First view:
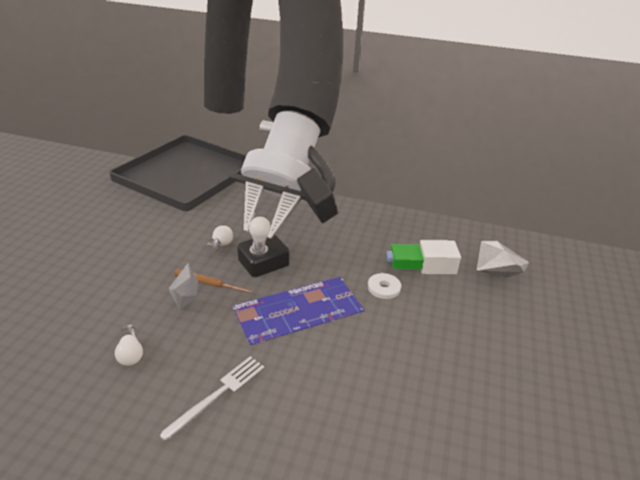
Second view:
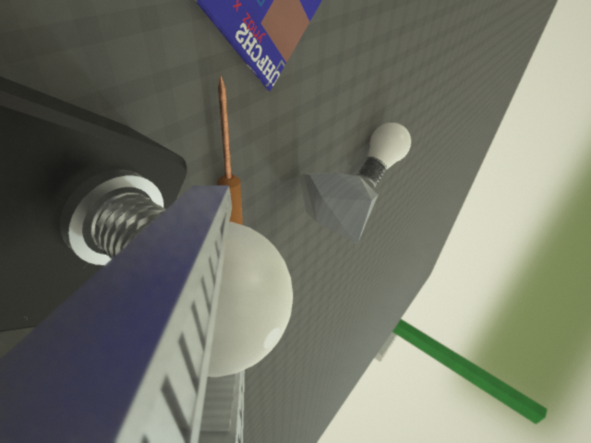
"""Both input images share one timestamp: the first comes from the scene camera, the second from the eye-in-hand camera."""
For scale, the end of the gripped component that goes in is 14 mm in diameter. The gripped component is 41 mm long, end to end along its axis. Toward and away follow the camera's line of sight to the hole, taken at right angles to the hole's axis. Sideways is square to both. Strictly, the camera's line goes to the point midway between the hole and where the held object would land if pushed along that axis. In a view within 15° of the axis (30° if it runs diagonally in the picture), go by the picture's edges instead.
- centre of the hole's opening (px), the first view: (258, 249)
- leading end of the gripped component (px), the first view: (258, 248)
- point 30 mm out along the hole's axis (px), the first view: (258, 227)
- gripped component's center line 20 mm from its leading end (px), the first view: (259, 234)
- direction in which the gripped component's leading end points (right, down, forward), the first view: [-0.12, 0.81, 0.57]
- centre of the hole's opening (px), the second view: (121, 221)
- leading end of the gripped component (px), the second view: (124, 222)
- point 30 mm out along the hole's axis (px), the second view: (222, 301)
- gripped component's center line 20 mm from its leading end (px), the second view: (183, 268)
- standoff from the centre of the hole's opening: 0.6 mm
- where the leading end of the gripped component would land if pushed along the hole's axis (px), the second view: (122, 221)
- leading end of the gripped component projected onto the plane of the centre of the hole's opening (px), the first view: (258, 249)
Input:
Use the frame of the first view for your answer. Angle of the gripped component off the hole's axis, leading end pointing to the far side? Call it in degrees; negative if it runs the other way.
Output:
0
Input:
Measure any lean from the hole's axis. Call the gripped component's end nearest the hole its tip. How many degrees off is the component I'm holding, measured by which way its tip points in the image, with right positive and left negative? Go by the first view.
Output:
-4°
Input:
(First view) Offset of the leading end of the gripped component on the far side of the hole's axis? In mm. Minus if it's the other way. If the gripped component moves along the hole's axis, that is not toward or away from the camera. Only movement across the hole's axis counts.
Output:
-0.2
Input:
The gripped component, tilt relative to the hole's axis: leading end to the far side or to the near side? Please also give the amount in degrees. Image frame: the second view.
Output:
far side, 4°
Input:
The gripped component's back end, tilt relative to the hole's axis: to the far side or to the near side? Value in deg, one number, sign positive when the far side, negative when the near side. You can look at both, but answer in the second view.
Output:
-4
